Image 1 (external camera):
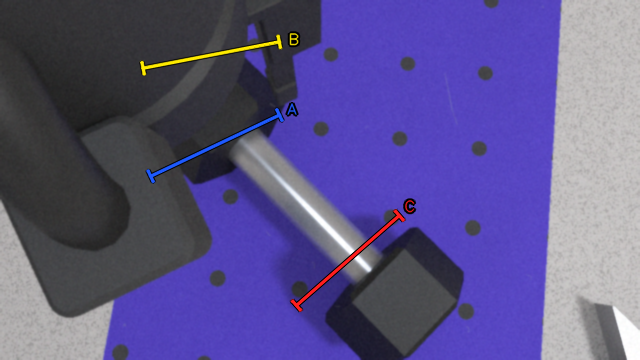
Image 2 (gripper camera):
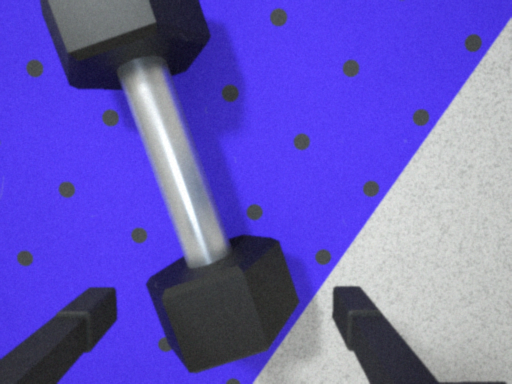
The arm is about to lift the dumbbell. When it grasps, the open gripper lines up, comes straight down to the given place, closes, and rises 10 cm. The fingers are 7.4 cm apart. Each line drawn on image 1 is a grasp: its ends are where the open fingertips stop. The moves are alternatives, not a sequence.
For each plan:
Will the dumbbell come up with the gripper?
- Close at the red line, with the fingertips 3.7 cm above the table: No.
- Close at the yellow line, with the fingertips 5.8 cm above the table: No.
